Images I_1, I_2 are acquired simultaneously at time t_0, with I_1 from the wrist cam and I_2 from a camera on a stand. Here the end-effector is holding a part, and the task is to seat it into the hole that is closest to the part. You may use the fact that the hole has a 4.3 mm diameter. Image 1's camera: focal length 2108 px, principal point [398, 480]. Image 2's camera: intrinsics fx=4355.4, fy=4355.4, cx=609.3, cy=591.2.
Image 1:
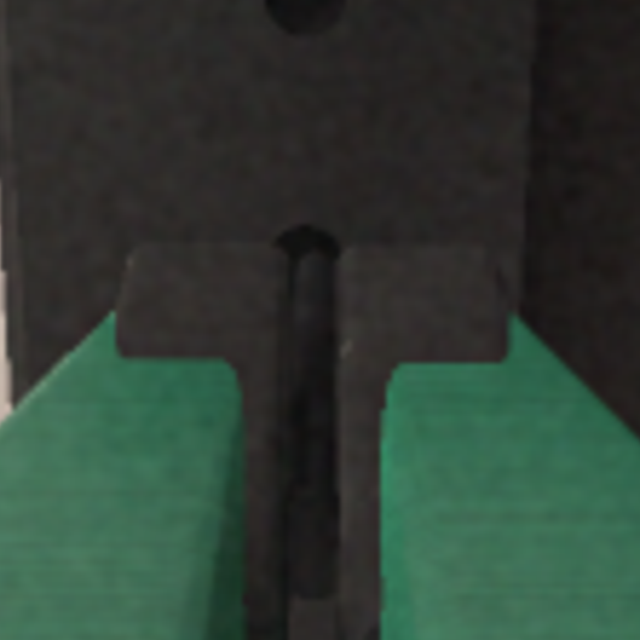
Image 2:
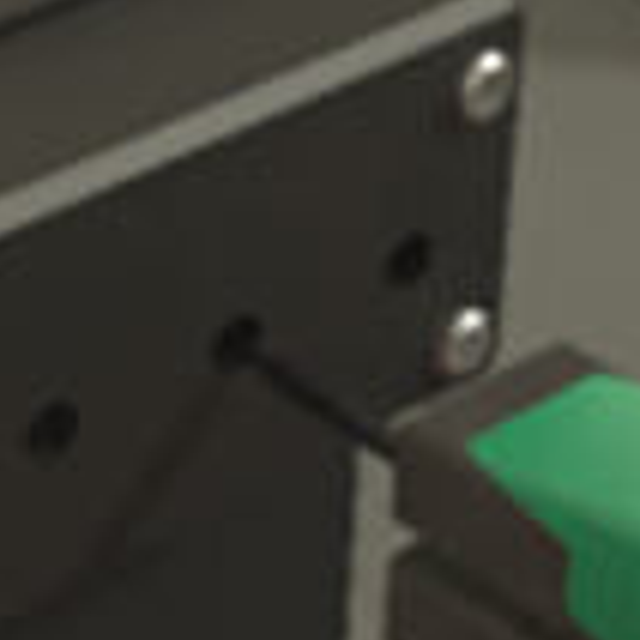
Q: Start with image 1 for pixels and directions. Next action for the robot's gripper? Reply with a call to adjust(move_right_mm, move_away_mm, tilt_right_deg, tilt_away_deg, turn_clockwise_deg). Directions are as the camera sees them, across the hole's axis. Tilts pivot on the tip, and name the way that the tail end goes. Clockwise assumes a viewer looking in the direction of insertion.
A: adjust(-0.6, 0.7, 0, 0, 0)
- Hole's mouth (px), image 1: [305, 262]
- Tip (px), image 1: [315, 252]
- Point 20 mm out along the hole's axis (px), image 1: [302, 408]
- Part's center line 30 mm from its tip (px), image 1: [313, 492]
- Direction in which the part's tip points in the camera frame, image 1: [-0.03, -0.43, 0.90]
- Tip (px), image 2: [245, 350]
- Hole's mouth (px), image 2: [235, 345]
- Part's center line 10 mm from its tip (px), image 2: [357, 423]
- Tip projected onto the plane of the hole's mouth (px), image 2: [243, 349]
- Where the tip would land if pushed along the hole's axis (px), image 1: [315, 251]
